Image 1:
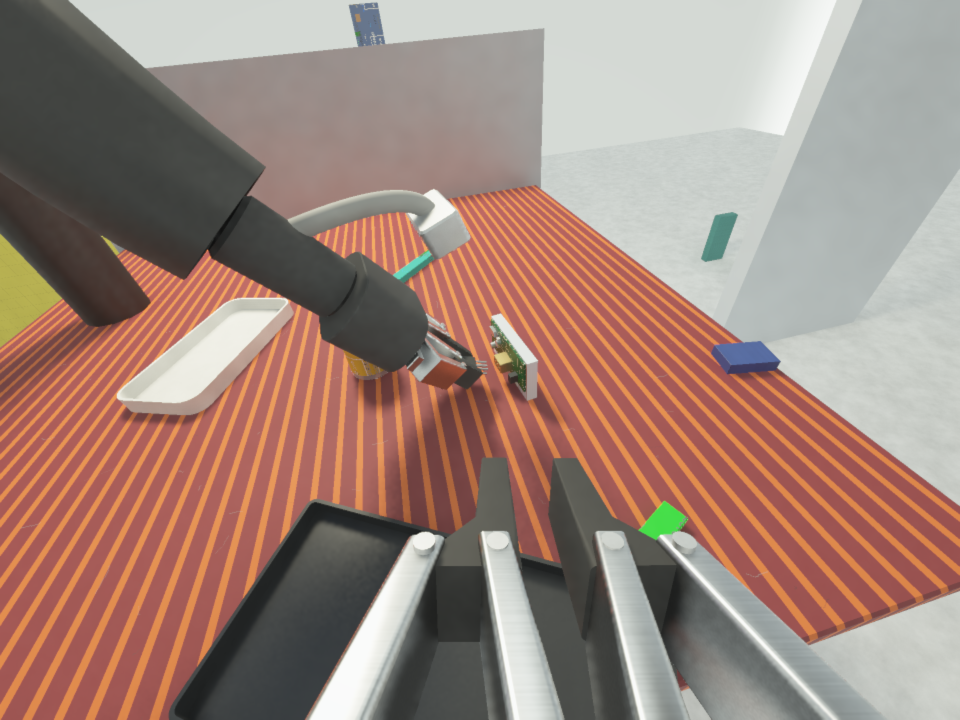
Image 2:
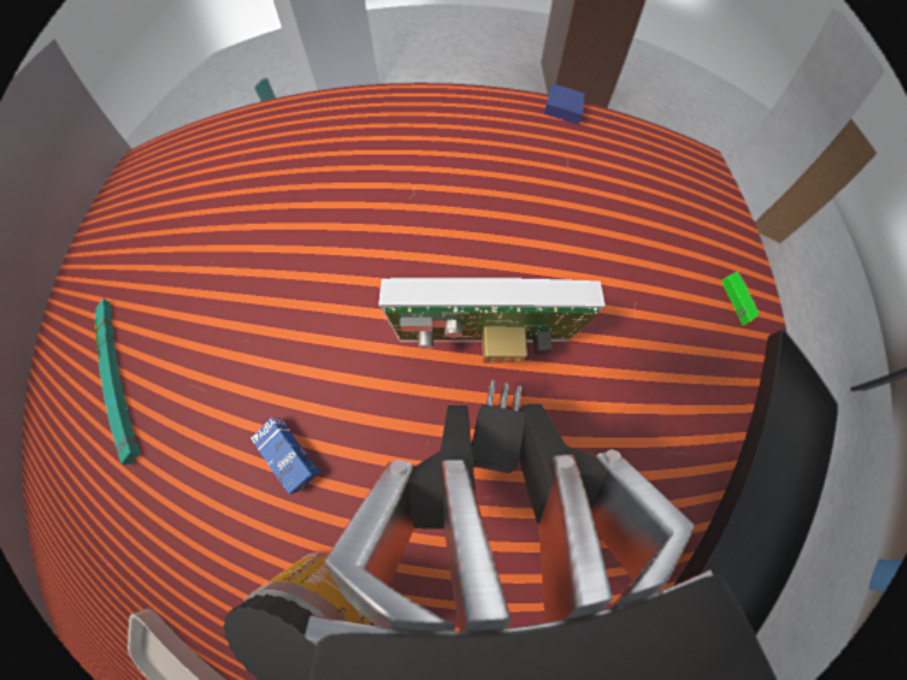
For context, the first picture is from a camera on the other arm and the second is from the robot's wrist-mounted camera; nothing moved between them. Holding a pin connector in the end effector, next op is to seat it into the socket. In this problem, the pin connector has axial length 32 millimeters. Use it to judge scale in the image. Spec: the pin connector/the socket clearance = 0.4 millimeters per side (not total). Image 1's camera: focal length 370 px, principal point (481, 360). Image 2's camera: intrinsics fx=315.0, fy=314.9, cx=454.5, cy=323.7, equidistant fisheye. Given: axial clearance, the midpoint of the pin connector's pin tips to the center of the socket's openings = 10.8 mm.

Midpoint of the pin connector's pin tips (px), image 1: (486, 367)
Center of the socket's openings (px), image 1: (497, 364)
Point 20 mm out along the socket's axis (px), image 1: (477, 370)
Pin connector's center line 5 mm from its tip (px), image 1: (481, 367)
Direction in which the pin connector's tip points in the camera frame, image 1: [0.97, 0.07, 0.22]
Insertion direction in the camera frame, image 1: [0.93, -0.28, 0.22]
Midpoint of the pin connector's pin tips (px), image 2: (505, 387)
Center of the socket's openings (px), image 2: (504, 360)
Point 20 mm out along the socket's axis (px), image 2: (506, 410)
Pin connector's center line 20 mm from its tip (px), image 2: (496, 436)
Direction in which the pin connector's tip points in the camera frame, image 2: [0.22, -0.79, 0.57]
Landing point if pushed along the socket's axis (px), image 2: (504, 360)
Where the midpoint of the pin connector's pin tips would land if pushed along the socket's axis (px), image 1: (497, 364)

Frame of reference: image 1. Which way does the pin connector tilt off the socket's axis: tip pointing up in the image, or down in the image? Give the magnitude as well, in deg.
20° down

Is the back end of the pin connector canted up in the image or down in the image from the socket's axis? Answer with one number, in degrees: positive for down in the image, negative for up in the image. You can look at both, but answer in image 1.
-20

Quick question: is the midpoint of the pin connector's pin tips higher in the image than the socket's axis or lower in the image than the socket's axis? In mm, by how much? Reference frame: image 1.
0.0 mm
